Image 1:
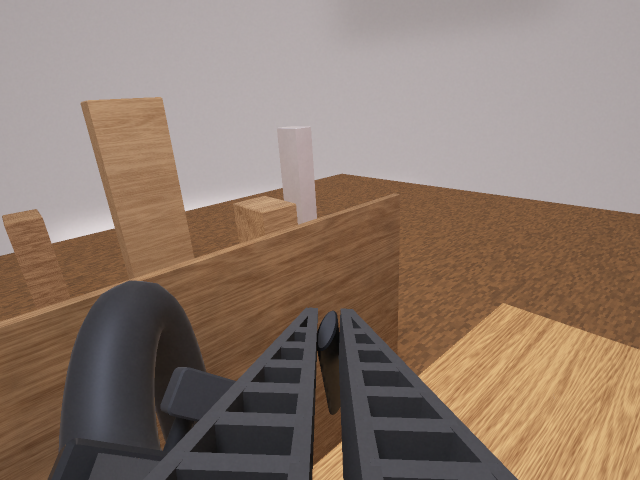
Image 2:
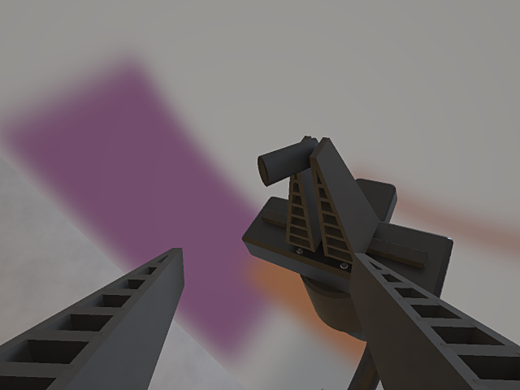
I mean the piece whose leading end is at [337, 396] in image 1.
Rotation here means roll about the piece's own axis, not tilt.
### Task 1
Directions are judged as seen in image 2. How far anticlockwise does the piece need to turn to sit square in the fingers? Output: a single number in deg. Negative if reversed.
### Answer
-16

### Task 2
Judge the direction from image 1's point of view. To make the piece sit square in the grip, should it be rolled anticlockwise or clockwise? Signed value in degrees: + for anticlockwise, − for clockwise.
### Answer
16

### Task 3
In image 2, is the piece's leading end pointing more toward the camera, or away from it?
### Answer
Toward

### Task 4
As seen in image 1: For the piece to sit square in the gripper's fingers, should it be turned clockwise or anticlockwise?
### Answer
Anticlockwise
